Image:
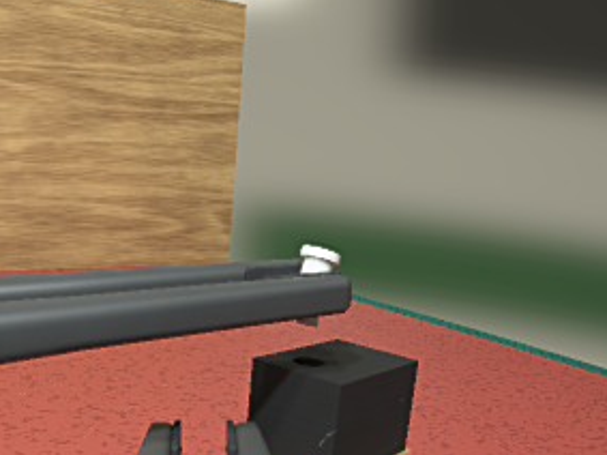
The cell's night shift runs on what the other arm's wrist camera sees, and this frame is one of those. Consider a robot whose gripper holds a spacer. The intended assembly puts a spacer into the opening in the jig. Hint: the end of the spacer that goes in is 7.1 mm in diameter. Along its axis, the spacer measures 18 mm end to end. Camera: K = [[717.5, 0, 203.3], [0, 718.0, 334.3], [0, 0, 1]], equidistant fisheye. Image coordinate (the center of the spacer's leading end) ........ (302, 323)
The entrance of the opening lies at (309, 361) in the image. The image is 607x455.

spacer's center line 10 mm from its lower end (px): (313, 283)
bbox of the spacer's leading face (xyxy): [288, 319, 317, 327]
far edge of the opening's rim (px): (309, 357)
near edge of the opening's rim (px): (308, 366)
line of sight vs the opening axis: 75°
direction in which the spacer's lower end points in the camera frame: [-0.27, 0.96, 0.00]
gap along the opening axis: 11 mm
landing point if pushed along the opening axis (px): (298, 369)
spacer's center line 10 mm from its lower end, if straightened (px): (306, 282)
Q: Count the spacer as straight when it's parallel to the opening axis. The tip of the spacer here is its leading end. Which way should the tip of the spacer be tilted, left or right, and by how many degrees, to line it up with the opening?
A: Right, 10 degrees
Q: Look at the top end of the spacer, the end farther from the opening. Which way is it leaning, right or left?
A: Right
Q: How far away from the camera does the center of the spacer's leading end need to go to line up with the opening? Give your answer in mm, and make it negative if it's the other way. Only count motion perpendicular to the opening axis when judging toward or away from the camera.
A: 8
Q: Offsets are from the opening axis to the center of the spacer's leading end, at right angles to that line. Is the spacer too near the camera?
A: Yes
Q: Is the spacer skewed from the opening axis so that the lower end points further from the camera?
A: no
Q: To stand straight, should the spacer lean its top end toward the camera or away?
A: toward
